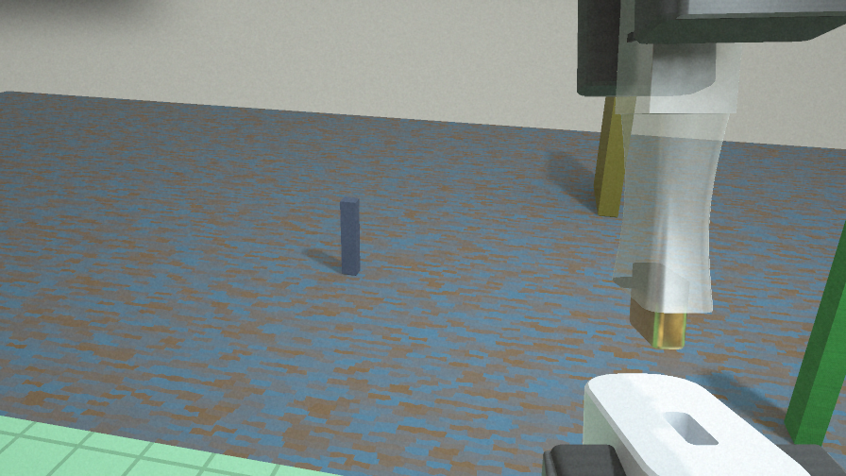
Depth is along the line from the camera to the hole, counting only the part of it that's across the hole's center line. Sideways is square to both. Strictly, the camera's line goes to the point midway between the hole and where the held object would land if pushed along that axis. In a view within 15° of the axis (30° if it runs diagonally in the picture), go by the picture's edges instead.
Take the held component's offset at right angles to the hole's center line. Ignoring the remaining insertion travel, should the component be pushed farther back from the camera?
Yes.
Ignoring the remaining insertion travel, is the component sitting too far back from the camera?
No.
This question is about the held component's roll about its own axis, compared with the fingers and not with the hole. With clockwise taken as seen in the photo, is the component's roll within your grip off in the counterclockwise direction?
Yes
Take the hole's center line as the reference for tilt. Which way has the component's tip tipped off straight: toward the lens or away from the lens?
Away from the lens, by 4°.
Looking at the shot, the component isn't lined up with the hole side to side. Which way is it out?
Left
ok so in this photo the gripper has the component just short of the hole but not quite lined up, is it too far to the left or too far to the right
too far to the left
